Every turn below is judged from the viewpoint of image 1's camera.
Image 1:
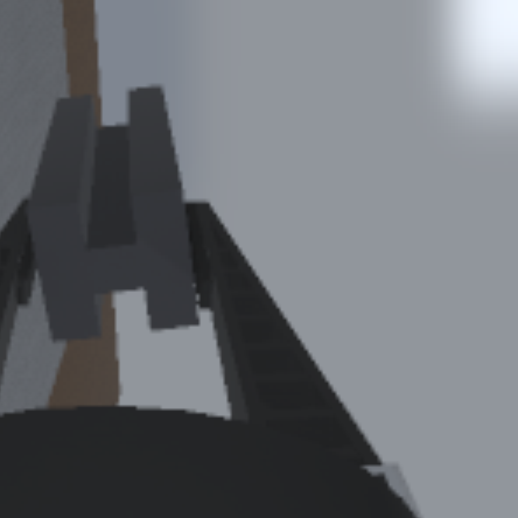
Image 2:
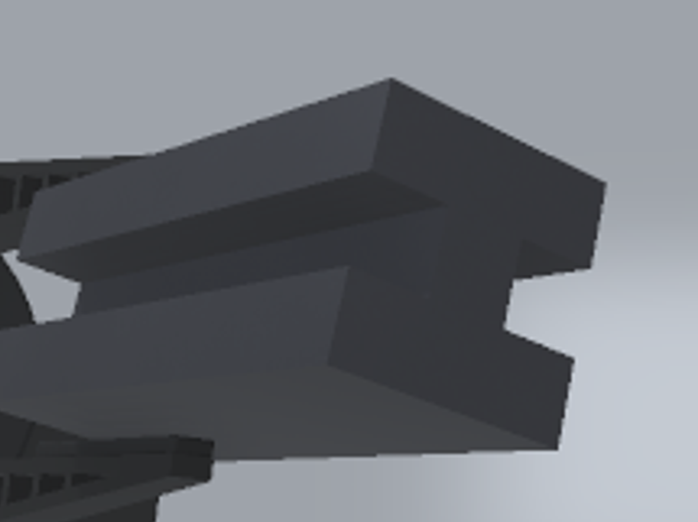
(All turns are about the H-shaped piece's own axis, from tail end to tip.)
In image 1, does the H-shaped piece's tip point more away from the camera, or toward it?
away
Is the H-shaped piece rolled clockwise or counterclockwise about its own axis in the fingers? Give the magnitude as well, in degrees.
counterclockwise, 9°
